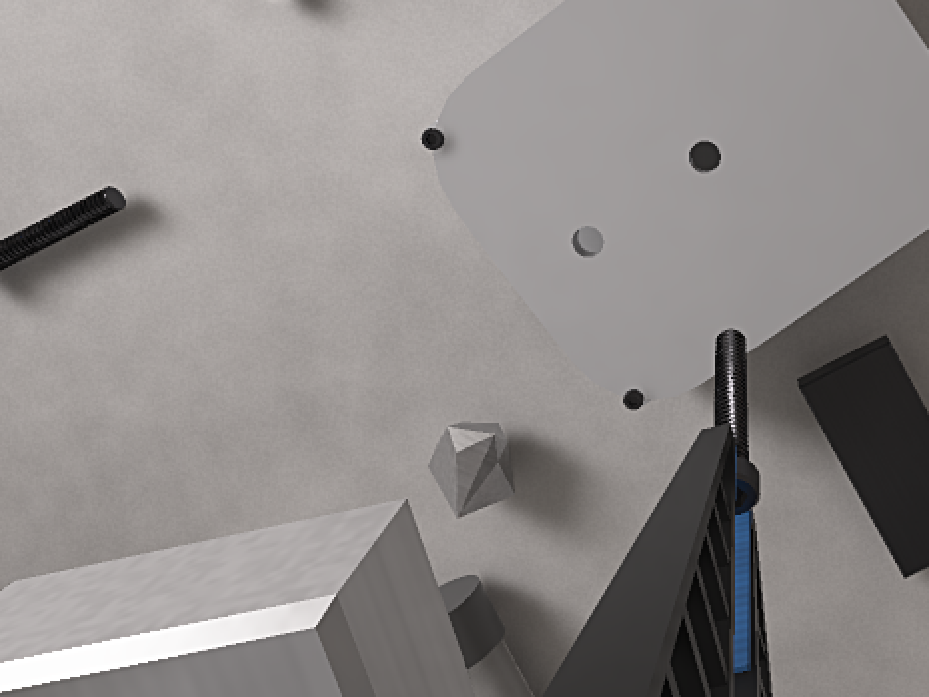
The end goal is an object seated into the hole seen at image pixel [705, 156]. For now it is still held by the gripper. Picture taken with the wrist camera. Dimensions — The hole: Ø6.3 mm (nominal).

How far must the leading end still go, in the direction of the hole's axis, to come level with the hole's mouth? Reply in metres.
Can't tell exactly from nearly end-on: roughly 0.0000 to 0.0200 m. A look from the side would settle it.

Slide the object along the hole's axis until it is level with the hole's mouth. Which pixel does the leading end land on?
(732, 327)

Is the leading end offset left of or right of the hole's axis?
right

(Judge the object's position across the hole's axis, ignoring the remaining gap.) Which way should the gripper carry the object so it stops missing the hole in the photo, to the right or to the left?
It should carry it to the left.

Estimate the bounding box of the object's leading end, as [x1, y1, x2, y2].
[716, 328, 746, 352]

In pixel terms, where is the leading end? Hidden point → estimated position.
(731, 340)

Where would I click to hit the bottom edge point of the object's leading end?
(731, 352)

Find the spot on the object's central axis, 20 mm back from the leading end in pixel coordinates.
(731, 407)

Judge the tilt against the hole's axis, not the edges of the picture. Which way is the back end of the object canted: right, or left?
It's canted right.

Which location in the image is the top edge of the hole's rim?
(704, 140)

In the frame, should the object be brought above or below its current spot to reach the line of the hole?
Above

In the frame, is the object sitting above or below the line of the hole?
Below

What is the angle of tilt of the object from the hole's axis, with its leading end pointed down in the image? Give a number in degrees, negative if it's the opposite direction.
-21.0

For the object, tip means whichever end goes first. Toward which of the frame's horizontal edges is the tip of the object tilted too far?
Toward the top edge
